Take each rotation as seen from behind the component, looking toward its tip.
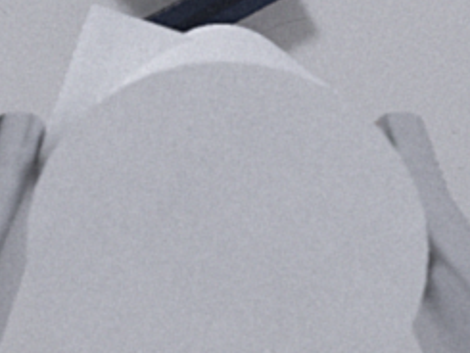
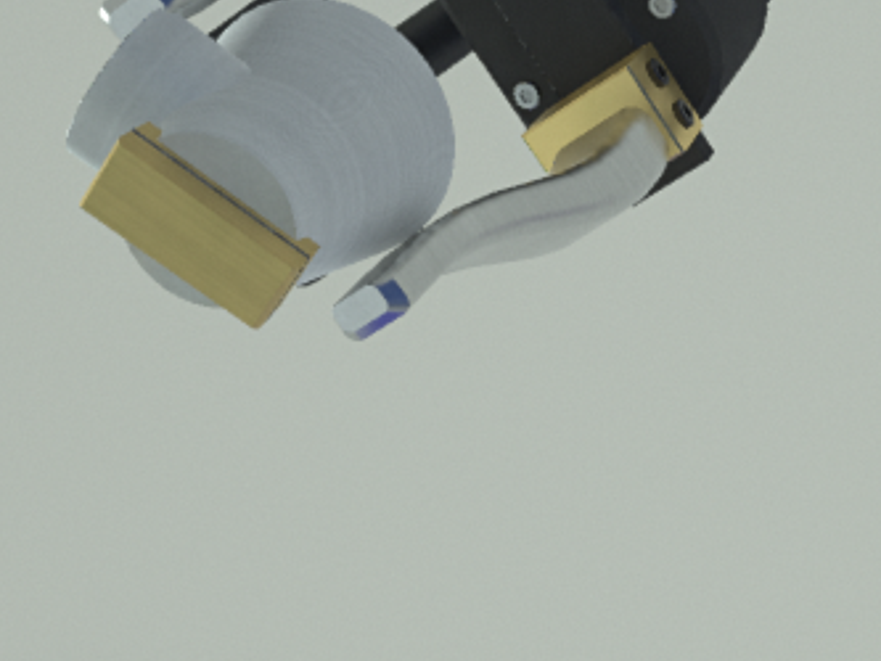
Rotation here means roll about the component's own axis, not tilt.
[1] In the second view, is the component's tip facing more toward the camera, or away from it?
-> Toward
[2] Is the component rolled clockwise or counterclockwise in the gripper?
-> Clockwise
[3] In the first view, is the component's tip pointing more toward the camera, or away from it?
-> Away
